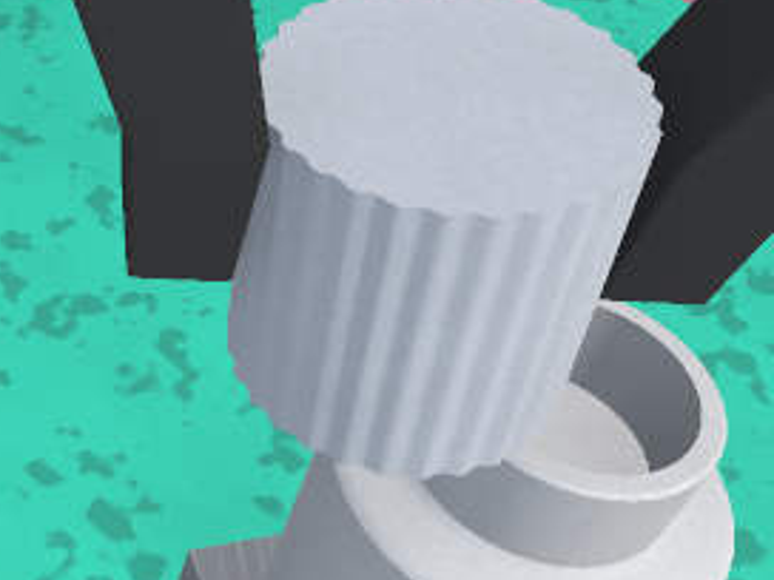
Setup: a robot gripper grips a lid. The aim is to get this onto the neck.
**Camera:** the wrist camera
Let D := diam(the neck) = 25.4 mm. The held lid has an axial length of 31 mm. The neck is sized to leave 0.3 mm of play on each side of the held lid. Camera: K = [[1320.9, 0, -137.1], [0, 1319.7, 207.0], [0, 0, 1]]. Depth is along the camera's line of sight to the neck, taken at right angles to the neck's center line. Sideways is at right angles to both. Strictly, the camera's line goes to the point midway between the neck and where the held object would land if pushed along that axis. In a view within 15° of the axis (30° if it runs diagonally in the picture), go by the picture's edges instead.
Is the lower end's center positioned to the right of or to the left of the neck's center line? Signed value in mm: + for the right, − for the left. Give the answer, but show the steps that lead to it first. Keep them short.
Lower end at (388, 347), neck at (580, 380)
Gap along the axis ≈ 2.7 mm
Pushed straight on, it lands at (381, 365)
Its miss has a component of 184.3 px to the left
Scale that way ≈ 11.66 px/mm
Offset = 184.3 / 11.66 = 15.8 mm
Final answer: -15.8
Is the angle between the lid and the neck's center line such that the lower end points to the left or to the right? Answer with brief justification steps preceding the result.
Lower end at (388, 347)
30 mm back along its center line: (447, 99)
If it were straight, that would be at (490, 110)
The difference has a component of 43.7 px to the left
At about 13.67 px/mm, that's 43.7 / 13.67 = 3.2 mm
Its top leans asin(3.2 / 30) = 6° that way, so its lower end points to the right
Final answer: right
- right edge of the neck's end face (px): (719, 444)
